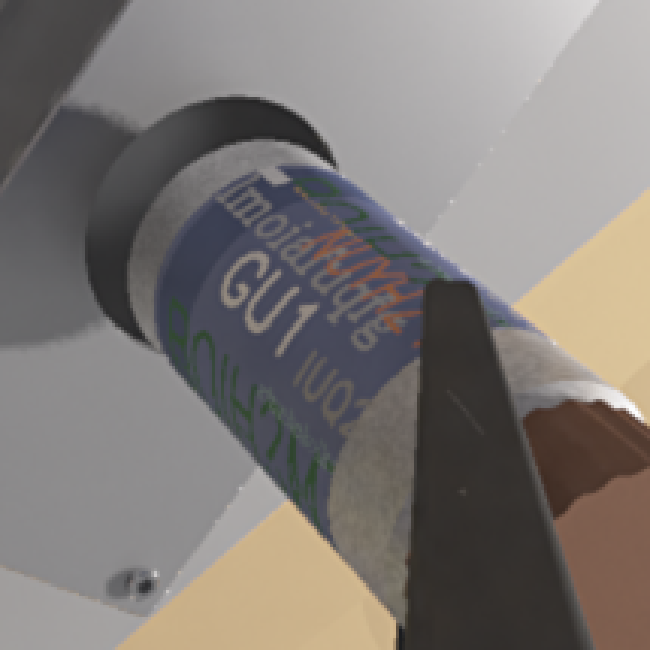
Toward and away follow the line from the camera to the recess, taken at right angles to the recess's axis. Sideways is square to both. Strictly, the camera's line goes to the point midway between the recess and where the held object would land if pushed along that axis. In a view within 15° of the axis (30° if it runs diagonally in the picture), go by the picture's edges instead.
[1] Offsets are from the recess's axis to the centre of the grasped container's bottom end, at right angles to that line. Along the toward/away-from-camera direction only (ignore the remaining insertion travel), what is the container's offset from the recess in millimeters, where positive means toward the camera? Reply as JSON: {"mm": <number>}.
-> {"mm": 1.4}

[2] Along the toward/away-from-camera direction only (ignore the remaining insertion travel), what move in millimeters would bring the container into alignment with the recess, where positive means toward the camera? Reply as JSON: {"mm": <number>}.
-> {"mm": -1.4}

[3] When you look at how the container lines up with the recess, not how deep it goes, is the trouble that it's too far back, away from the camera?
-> No
